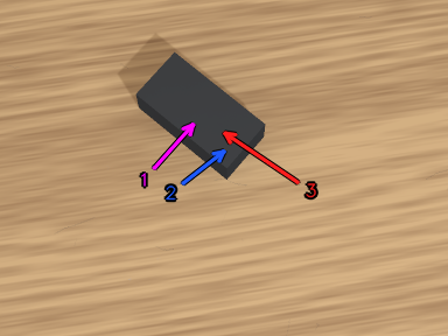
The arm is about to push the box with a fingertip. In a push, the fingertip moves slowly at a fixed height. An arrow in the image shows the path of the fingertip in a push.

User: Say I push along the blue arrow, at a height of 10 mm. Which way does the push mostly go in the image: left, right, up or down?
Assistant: right

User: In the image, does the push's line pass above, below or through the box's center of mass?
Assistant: Below it

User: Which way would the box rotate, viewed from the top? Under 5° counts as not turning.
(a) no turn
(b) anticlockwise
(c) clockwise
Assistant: b
